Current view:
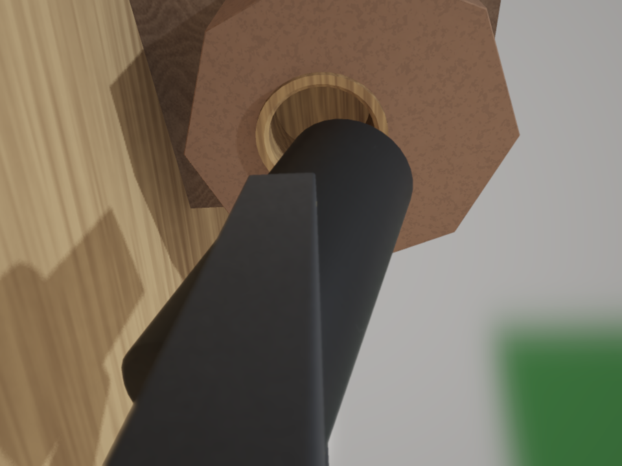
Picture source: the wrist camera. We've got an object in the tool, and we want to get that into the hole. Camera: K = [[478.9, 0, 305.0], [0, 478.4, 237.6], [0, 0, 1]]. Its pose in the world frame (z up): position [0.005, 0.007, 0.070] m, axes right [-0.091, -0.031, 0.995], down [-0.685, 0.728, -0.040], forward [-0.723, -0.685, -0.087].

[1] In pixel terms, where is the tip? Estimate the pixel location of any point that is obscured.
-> [347, 180]
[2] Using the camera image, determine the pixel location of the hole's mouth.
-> [321, 140]
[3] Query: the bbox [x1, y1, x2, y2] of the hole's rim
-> [268, 88, 375, 184]
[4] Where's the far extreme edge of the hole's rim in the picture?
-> [322, 185]
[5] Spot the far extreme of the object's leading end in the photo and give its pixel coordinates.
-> [346, 231]
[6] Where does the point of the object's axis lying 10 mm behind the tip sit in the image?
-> [334, 204]
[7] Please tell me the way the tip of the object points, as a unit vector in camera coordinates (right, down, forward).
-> [0.34, -0.60, 0.72]
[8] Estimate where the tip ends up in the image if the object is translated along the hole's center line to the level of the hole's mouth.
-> [344, 117]
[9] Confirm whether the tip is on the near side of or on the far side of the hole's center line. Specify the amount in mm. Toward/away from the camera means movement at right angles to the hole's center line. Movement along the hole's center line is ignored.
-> 7 mm to the near side
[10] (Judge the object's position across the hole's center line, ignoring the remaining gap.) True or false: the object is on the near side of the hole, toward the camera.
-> True
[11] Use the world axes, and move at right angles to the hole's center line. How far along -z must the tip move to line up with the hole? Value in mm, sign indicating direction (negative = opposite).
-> 7
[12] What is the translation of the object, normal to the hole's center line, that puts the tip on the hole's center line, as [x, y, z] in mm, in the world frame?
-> [-6.5, 0.8, -6.8]
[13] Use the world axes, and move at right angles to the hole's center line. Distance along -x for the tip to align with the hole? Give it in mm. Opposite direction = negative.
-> 6
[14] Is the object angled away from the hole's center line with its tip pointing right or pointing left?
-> right
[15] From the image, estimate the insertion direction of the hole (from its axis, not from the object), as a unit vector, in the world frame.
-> [-0.12, -0.99, 0.00]
